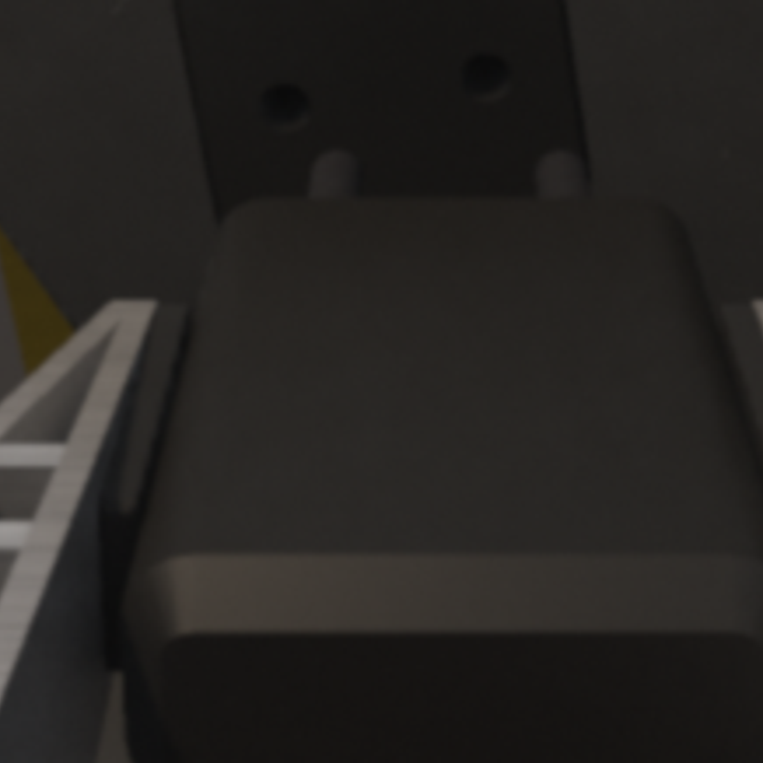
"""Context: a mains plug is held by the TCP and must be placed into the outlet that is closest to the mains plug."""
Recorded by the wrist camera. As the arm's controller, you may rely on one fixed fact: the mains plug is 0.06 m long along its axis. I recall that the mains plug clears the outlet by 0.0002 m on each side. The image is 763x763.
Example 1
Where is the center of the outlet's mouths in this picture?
(384,92)
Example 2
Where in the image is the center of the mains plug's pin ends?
(449,171)
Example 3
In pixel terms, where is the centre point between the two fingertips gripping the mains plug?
(454,374)
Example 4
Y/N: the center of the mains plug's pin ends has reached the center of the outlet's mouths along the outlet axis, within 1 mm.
no
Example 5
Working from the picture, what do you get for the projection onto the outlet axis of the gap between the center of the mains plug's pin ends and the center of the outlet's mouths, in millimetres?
14 mm
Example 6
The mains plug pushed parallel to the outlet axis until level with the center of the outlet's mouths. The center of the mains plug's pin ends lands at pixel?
(447,104)
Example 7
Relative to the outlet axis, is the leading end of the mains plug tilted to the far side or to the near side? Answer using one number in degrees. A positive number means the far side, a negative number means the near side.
0.0
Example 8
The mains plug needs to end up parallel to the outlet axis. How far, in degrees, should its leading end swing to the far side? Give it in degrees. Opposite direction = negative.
0.0
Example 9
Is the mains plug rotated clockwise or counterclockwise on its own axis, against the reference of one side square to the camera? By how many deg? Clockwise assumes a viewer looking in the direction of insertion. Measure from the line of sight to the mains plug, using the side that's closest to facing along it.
clockwise, 1.4 degrees
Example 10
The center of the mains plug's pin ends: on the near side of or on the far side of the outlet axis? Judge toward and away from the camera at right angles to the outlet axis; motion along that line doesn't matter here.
far side
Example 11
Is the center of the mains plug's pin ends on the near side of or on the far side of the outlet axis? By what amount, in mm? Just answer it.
far side, 1 mm
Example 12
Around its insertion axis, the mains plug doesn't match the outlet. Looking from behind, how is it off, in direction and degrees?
Clockwise by 9.0°
